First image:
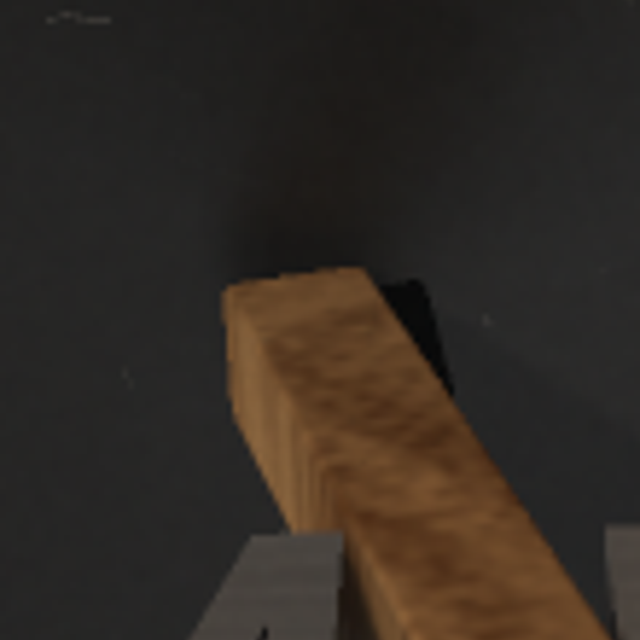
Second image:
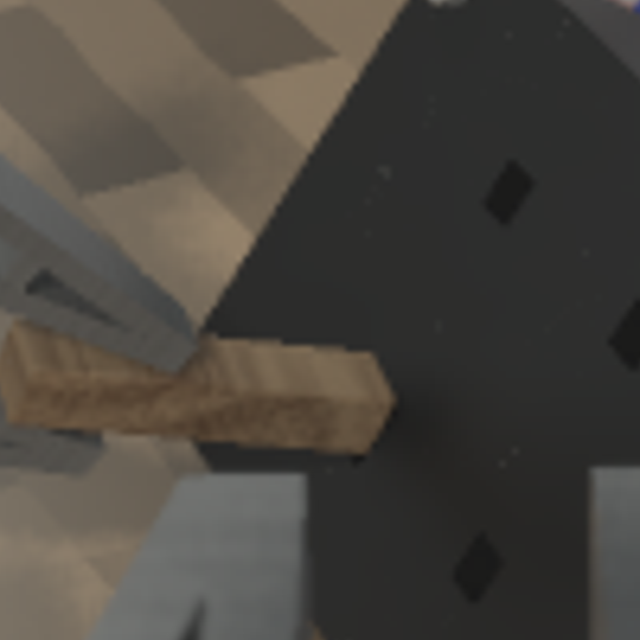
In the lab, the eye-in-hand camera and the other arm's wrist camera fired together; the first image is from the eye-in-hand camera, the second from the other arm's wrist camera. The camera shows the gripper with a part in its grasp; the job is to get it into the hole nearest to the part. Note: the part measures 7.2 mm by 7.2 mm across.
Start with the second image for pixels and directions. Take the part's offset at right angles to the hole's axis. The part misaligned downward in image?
No
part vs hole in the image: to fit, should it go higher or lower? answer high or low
low
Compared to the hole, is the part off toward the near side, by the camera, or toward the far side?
Toward the near side, 4.0 mm.
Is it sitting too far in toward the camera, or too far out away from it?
Too far in toward the camera
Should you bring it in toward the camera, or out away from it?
Out away from it
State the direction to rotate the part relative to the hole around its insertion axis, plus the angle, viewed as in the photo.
counterclockwise, 12°
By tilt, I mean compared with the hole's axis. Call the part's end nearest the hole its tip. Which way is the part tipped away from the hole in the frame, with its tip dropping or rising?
rising
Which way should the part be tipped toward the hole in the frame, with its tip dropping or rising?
dropping
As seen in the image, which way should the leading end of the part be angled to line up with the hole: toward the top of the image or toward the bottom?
bottom
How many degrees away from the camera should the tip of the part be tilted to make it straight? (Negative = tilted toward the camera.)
6°
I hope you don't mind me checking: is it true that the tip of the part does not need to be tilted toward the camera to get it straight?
Yes
